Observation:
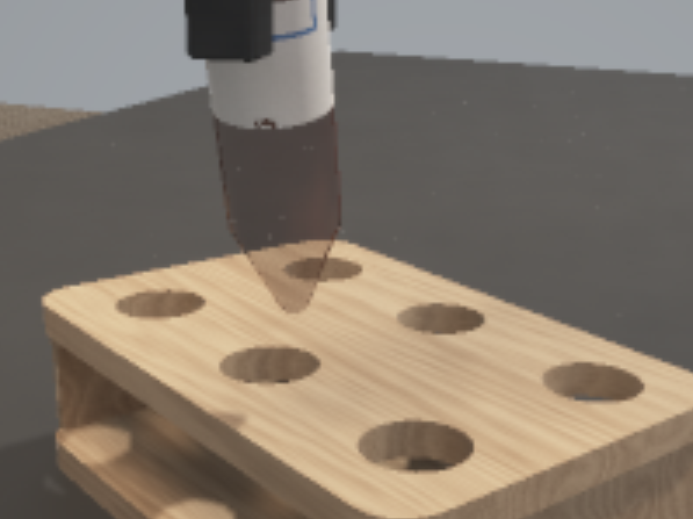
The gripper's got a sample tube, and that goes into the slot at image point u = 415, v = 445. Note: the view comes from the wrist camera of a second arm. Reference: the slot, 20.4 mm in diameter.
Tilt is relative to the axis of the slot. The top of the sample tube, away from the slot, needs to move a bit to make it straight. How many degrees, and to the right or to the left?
3° to the right
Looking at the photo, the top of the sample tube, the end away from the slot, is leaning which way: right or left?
left
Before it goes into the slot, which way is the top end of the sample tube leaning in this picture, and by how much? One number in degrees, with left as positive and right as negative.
3°
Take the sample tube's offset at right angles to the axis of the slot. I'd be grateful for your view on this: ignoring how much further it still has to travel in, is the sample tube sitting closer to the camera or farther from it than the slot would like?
farther
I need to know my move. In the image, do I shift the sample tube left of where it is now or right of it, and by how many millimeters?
Right of it, 22 mm
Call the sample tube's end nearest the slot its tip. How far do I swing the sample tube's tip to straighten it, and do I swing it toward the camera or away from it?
14°, toward the camera
